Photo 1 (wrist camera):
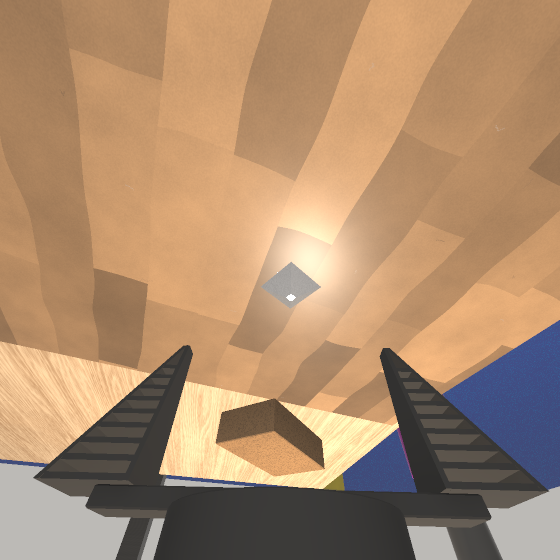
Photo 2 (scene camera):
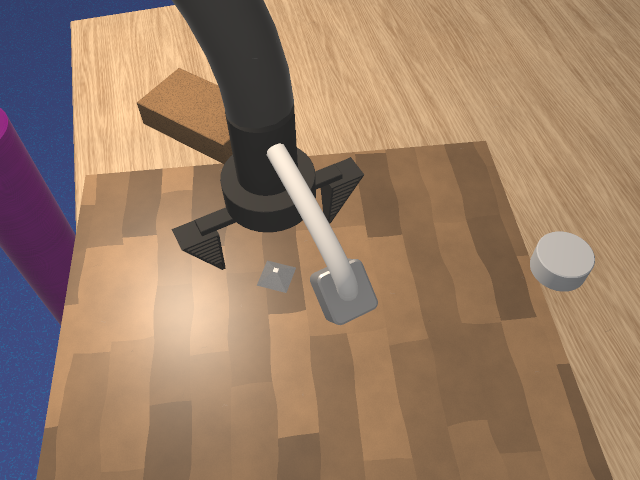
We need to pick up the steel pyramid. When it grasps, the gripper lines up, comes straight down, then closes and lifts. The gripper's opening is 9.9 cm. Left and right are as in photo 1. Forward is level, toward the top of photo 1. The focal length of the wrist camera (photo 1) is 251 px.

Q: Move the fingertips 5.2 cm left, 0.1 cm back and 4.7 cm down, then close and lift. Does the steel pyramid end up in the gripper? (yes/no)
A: no

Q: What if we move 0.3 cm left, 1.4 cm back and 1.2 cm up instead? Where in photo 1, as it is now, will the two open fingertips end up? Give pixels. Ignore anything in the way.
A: [185, 385] and [375, 388]
